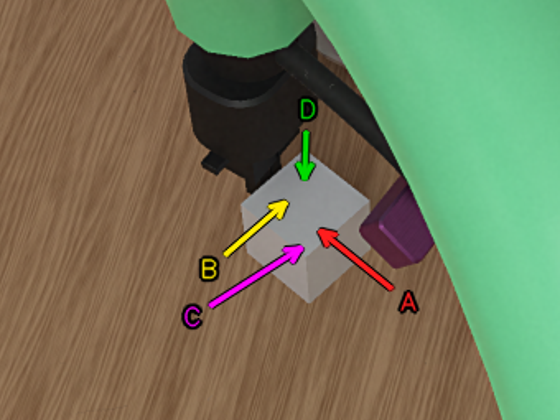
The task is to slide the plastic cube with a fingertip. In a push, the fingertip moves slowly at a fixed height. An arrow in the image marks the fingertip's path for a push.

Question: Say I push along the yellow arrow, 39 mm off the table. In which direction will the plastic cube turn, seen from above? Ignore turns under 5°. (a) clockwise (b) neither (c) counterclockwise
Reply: a
